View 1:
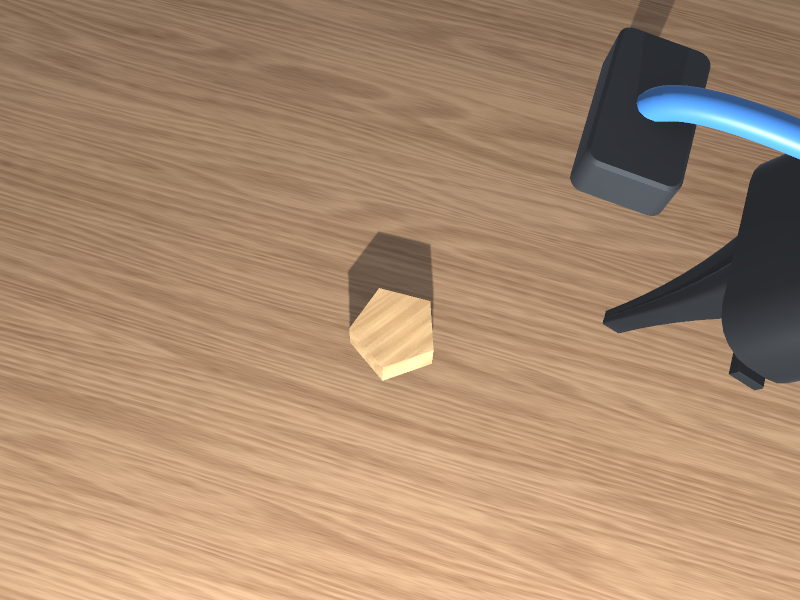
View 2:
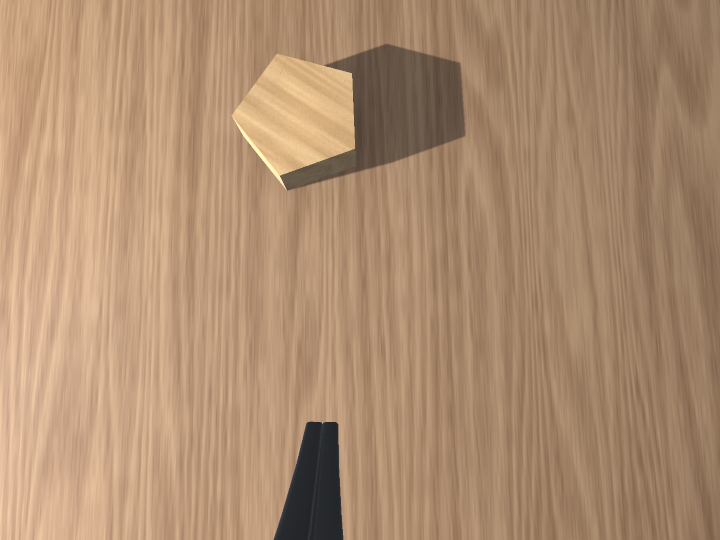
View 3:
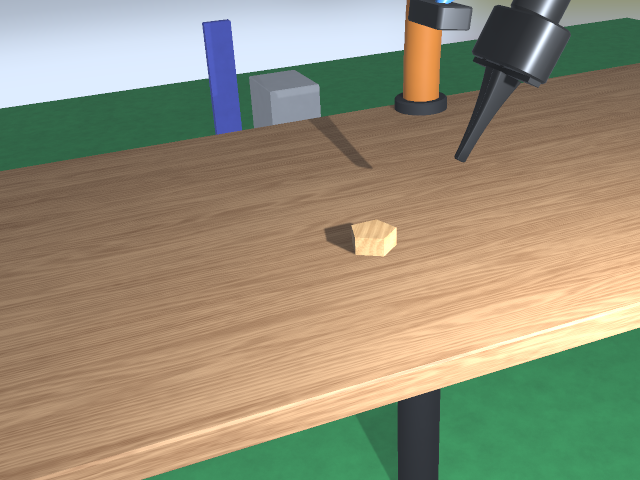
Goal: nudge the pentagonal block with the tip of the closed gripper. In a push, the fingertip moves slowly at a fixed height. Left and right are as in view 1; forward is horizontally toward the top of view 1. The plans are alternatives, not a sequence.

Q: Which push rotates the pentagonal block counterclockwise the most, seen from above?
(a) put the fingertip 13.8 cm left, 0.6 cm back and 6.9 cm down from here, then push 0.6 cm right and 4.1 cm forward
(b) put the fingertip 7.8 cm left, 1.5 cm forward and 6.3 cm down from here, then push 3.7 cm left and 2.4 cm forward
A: (b)

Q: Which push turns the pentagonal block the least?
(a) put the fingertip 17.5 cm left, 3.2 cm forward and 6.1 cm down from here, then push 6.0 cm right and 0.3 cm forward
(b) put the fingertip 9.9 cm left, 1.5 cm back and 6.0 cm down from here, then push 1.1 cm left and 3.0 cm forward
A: (b)

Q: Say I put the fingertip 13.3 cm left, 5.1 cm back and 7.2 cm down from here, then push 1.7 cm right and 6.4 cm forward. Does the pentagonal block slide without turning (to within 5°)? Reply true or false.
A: true

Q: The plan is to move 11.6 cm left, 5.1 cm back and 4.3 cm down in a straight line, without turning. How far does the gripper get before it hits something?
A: All the way

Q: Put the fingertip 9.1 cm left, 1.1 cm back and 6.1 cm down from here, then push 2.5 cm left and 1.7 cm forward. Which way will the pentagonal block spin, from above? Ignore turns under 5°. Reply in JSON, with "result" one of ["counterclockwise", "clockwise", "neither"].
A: {"result": "clockwise"}

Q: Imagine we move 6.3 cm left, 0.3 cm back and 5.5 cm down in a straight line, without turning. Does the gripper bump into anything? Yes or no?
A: No

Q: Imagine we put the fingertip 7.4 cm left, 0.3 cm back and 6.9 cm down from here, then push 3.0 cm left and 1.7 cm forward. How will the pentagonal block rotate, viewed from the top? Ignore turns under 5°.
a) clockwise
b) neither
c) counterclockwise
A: b

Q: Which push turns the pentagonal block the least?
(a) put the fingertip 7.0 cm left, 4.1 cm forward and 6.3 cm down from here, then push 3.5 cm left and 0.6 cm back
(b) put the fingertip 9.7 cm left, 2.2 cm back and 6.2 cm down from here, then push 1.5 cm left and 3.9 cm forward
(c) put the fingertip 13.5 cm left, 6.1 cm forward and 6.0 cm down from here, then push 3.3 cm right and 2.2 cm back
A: (b)
